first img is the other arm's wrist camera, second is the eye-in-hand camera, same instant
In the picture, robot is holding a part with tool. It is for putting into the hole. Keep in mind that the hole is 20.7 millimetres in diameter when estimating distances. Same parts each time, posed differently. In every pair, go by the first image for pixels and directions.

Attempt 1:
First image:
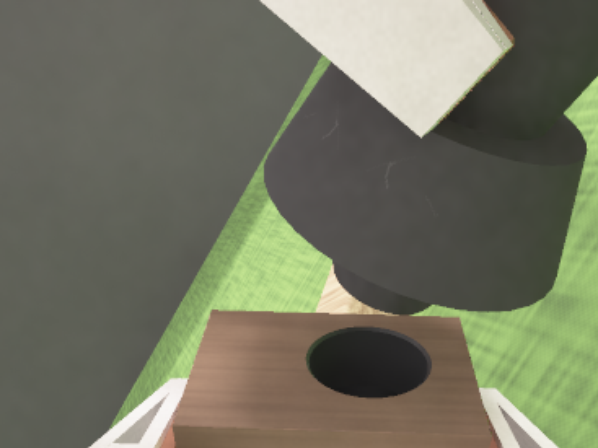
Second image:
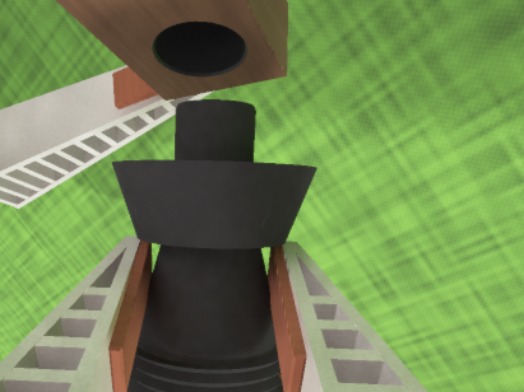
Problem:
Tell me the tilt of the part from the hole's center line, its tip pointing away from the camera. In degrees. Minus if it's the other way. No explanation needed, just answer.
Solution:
6.0

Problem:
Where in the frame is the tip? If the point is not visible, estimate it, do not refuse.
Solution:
[383, 280]

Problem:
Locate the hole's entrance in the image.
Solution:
[368, 359]

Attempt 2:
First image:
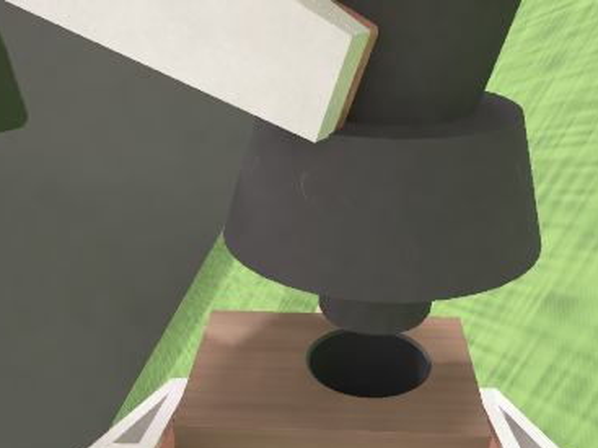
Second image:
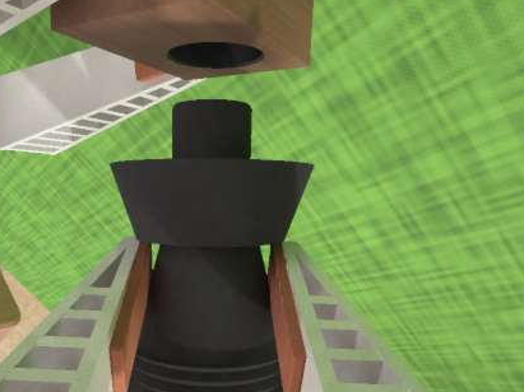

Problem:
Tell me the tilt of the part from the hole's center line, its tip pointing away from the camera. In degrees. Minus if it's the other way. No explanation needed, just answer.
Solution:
-1.1

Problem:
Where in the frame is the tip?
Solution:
[374, 307]

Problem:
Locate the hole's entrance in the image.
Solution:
[368, 359]

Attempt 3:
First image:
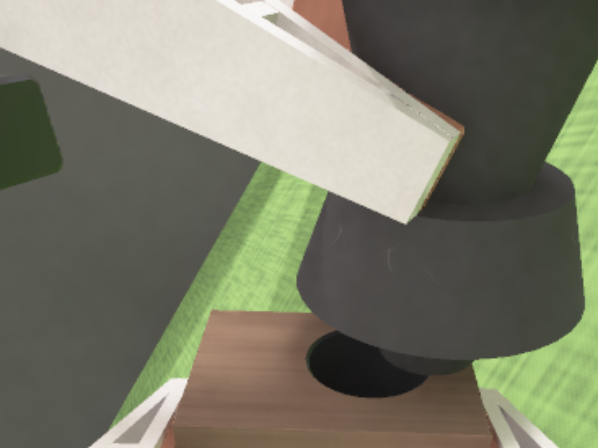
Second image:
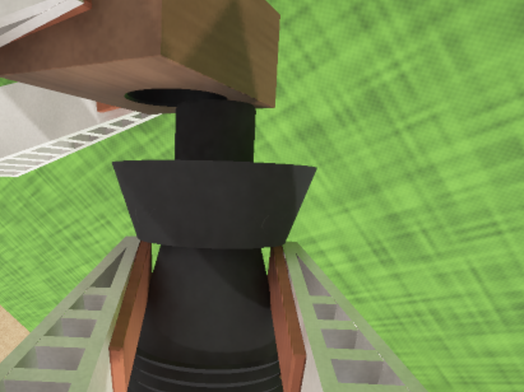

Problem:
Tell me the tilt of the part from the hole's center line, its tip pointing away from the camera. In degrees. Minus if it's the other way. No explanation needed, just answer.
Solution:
0.0

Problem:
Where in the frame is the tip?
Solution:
[427, 347]

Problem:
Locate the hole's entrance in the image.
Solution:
[368, 359]

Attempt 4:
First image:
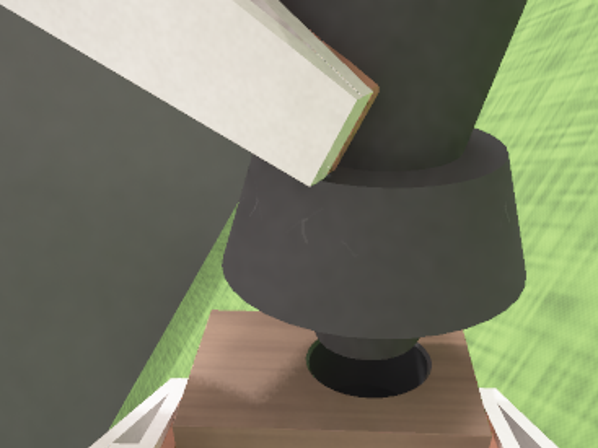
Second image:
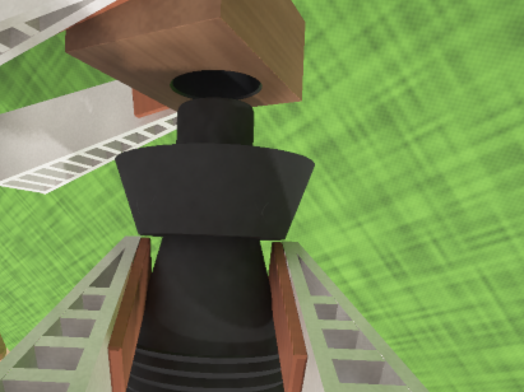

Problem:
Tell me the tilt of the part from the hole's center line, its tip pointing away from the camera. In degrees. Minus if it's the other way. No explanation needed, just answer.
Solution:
0.0

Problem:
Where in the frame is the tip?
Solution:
[367, 331]

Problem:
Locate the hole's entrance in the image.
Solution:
[368, 359]
